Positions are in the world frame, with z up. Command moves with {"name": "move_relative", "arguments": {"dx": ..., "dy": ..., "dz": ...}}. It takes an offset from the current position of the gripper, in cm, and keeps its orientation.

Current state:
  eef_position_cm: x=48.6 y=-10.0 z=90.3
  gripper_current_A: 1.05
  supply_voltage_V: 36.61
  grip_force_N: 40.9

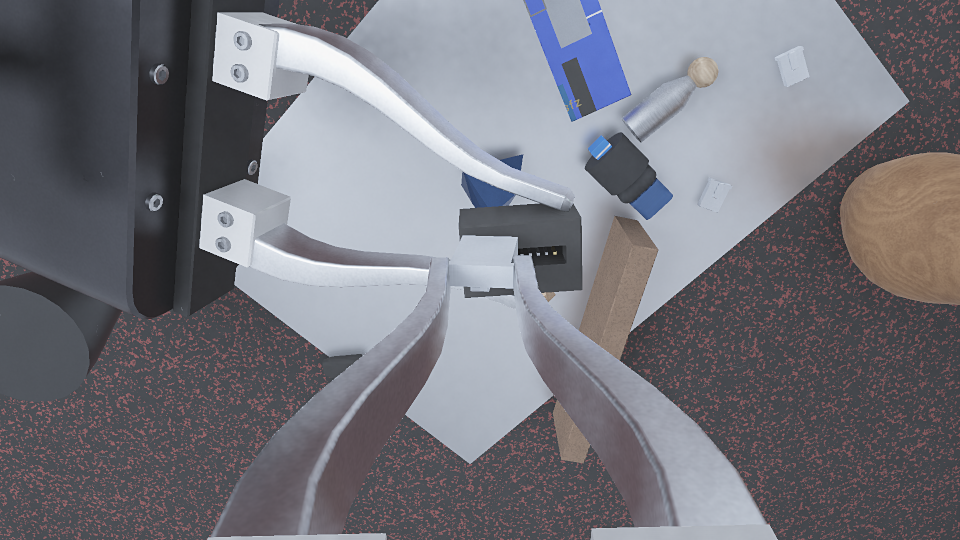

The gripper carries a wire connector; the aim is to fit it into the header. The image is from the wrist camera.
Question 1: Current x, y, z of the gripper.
x=48.6 y=-10.0 z=90.3
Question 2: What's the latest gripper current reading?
1.05 A
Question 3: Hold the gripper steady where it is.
{"name": "move_relative", "arguments": {"dx": 0.0, "dy": 0.0, "dz": 0.0}}
